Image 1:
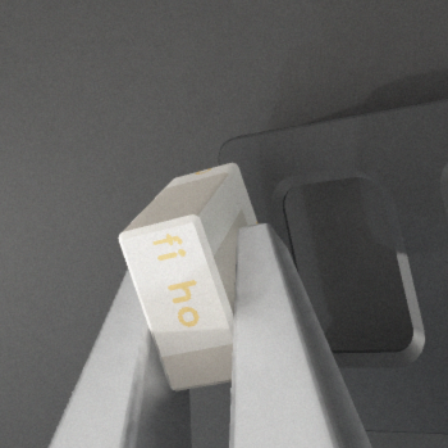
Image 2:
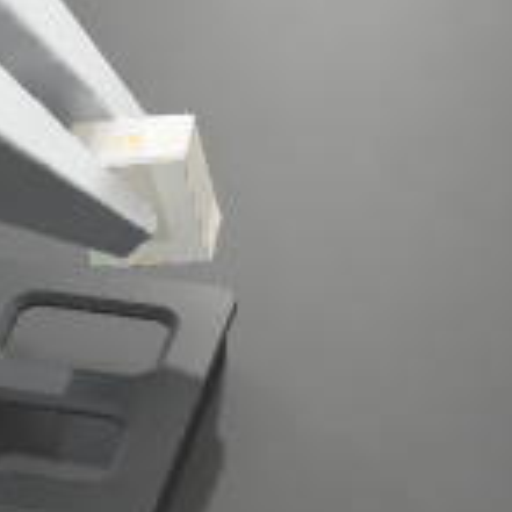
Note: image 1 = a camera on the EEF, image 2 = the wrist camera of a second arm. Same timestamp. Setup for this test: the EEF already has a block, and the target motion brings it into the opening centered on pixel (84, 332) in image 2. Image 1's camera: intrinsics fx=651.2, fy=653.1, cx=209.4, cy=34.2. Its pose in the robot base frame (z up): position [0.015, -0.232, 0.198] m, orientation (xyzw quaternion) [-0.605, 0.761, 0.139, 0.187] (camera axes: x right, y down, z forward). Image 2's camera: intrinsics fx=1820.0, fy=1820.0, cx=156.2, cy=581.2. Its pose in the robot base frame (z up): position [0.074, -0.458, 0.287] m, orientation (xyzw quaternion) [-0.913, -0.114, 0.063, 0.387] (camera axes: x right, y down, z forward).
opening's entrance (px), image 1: (343, 267)
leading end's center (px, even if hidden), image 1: (226, 233)
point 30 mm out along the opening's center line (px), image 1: (282, 335)
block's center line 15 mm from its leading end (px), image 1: (202, 273)
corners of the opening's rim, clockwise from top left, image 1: (276, 189), (376, 175), (417, 354), (311, 356)
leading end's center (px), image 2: (157, 244)
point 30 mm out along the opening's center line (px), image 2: (75, 193)
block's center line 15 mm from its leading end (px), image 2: (138, 182)
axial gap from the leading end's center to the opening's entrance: 11 mm
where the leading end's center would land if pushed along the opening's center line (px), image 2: (158, 292)
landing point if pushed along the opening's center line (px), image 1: (250, 218)

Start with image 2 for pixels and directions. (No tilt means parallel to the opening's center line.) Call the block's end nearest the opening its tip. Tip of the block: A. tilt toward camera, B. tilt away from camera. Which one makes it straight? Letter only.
A

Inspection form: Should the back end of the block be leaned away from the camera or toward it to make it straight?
The back end should be leaned 7° away from the camera.

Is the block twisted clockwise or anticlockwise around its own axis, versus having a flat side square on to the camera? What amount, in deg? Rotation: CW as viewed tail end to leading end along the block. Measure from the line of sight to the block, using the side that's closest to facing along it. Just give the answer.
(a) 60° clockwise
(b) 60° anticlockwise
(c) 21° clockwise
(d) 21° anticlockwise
c

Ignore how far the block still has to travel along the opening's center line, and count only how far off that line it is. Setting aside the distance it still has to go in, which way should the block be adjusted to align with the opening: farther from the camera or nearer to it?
Nearer

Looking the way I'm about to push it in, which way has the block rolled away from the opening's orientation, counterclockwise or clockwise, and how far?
Counterclockwise, 4°.

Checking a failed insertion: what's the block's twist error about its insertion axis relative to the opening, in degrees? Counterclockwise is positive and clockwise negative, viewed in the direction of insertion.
4°

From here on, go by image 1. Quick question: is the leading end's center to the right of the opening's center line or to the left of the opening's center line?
left

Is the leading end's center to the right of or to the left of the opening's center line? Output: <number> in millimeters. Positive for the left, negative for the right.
18
